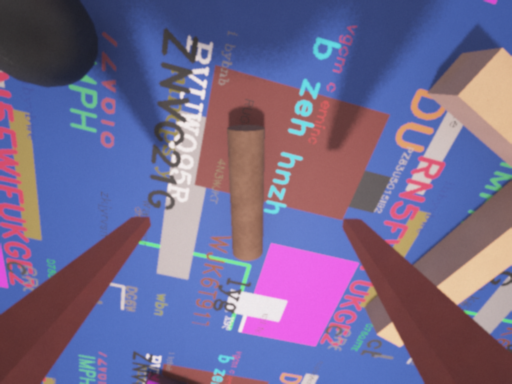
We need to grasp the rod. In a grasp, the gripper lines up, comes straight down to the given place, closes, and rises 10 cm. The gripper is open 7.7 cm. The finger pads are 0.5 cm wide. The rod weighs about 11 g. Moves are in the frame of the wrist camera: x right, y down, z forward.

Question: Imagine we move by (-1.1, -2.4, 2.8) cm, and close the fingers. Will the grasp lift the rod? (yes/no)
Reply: yes

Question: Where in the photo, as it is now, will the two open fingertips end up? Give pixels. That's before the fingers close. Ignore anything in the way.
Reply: (152, 168) and (302, 169)

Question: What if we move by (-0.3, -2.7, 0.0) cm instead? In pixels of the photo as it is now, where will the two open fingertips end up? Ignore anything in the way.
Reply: (141, 154) and (334, 155)

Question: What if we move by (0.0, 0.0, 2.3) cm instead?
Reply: (169, 215) and (326, 216)

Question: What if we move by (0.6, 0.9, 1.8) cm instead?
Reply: (179, 235) and (342, 237)

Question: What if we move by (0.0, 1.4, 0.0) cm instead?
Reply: (150, 255) and (342, 257)

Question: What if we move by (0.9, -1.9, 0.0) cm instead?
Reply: (171, 172) and (364, 173)

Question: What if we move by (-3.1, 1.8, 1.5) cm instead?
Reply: (96, 255) and (263, 257)
